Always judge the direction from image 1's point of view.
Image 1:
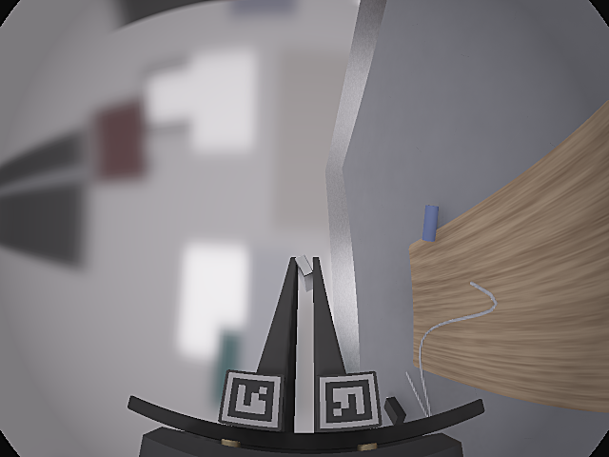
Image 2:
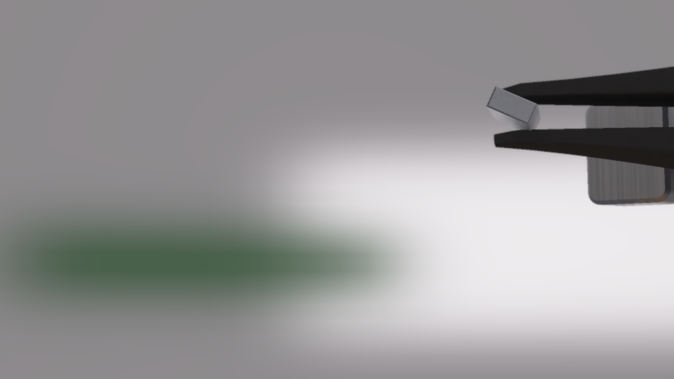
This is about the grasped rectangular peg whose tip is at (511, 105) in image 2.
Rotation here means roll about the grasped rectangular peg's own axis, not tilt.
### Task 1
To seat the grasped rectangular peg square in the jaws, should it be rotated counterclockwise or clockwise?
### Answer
clockwise

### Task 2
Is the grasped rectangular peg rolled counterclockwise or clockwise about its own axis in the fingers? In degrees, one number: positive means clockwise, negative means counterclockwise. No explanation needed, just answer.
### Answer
-26.0
